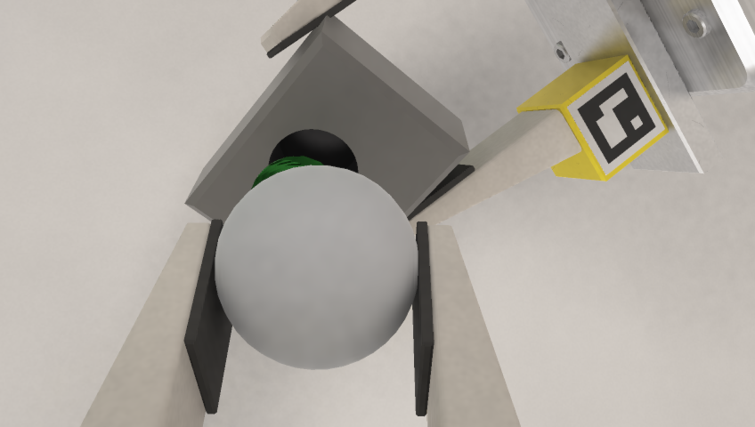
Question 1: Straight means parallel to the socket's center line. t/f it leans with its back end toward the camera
true

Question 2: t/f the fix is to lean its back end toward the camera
false

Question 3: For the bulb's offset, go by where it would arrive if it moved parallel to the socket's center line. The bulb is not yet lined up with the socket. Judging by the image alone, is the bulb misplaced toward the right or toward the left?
Toward the left

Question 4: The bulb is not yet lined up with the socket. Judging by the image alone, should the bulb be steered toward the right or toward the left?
Toward the right

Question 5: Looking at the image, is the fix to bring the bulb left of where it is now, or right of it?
The fix is to bring it right.

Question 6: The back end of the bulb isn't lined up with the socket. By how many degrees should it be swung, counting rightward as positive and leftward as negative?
-9°

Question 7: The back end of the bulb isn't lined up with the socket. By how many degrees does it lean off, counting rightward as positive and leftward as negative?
+9°

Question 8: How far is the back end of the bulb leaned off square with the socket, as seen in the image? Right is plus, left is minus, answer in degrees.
9°
